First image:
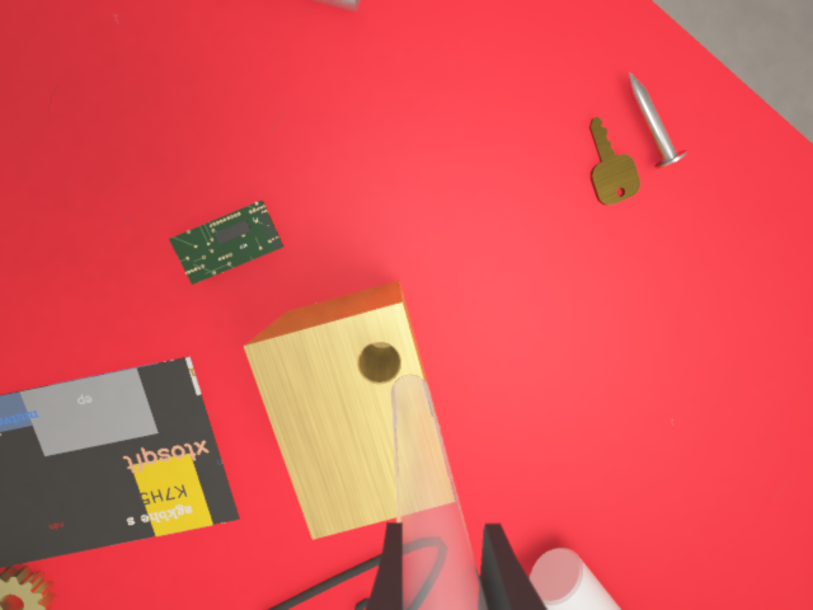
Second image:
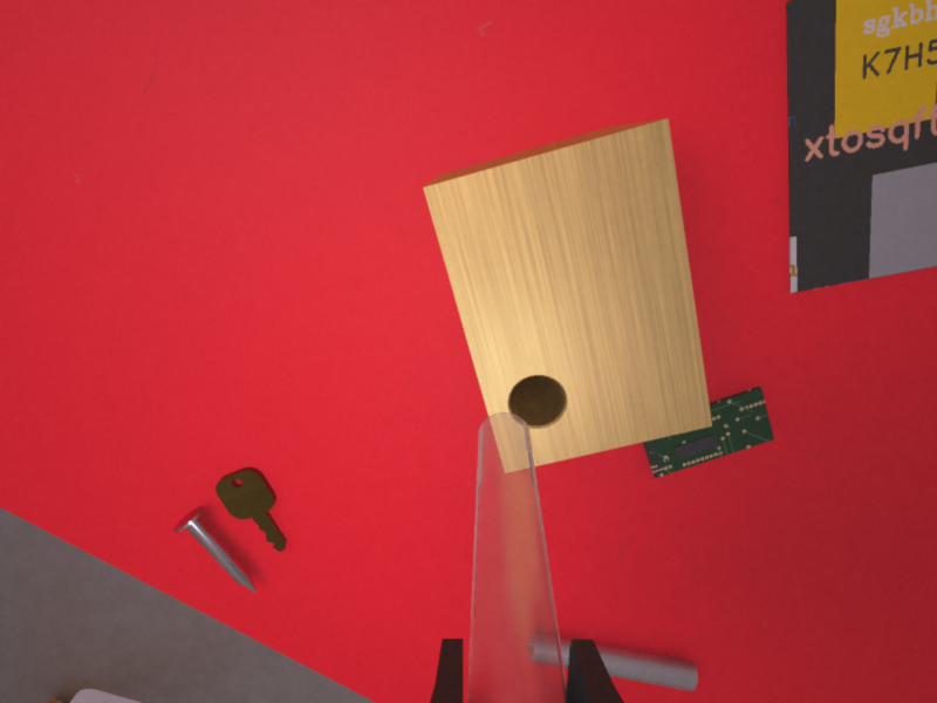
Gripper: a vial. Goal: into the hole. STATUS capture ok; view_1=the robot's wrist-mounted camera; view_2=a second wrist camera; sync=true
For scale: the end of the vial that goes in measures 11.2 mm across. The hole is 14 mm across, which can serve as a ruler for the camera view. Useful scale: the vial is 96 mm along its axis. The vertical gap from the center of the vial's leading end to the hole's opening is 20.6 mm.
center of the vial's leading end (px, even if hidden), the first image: [409, 391]
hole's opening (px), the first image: [379, 363]
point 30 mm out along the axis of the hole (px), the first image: [376, 398]
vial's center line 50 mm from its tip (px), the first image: [427, 502]
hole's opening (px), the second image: [537, 402]
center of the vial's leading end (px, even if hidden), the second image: [504, 433]
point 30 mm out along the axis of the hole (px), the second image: [552, 464]
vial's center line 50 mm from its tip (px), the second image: [512, 600]
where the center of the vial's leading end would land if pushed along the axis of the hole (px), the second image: [500, 395]
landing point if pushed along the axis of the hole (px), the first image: [407, 368]
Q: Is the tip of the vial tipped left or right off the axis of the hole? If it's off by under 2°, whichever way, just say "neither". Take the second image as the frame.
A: neither
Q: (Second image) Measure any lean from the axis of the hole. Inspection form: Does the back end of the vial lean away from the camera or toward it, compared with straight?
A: The back end leans 2° toward the camera.
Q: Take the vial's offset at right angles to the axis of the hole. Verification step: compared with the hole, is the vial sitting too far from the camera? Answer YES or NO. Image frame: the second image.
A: NO
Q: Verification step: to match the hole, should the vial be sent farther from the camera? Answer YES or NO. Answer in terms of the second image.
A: YES
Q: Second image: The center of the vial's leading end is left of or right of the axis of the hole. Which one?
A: left
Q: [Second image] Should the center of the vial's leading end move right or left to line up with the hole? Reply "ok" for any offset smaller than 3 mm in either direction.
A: right
